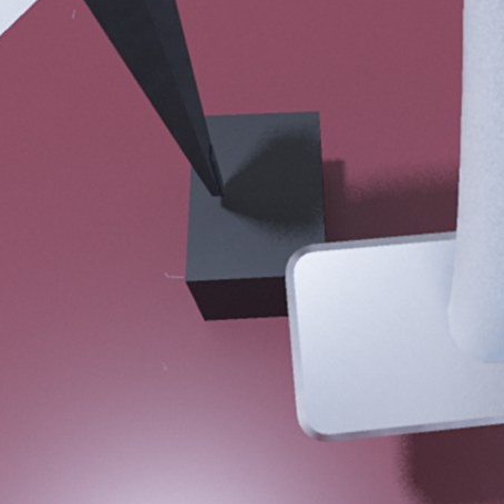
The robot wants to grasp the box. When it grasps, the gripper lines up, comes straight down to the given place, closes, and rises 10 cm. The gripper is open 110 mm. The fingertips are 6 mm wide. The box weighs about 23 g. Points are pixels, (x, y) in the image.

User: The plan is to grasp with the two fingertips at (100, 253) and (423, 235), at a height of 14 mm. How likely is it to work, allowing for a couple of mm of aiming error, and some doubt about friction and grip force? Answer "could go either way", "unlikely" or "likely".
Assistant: likely
